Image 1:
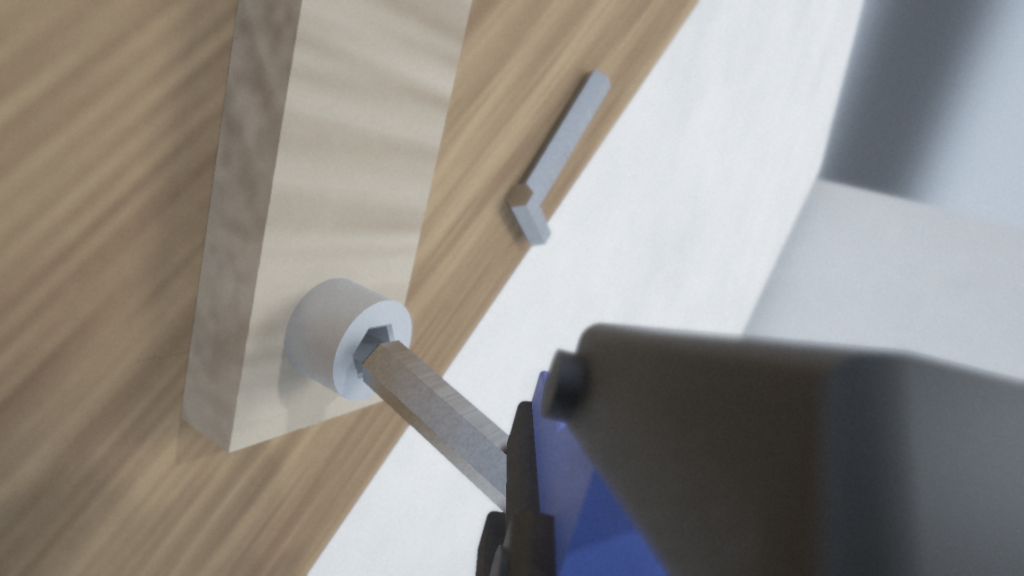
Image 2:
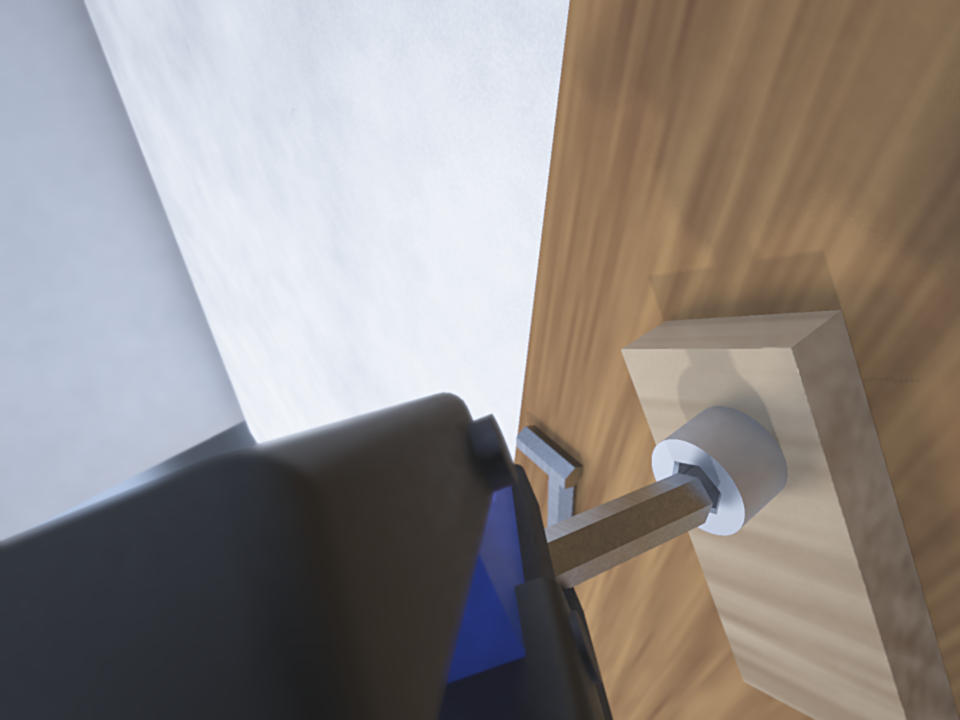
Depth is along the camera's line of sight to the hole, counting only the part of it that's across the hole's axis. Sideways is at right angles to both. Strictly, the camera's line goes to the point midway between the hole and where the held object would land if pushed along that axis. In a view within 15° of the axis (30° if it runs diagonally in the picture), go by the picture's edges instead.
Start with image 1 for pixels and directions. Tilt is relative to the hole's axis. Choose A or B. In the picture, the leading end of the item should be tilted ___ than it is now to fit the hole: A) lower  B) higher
A

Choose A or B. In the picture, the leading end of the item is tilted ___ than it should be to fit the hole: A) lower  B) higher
B

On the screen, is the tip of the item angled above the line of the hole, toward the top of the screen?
Yes

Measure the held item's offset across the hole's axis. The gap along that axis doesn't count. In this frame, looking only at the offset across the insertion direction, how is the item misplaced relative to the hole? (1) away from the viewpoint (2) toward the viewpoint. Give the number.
2

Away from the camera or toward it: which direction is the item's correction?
Away from the camera.

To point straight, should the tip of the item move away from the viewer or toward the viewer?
away

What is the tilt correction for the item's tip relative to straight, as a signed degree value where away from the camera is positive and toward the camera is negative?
+7°

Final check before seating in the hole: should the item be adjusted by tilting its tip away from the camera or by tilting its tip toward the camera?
It should be adjusted by tilting its tip 7° away from the camera.

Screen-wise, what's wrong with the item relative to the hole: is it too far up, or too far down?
It's too far down on the screen.

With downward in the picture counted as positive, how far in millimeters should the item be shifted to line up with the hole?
-0.7 mm
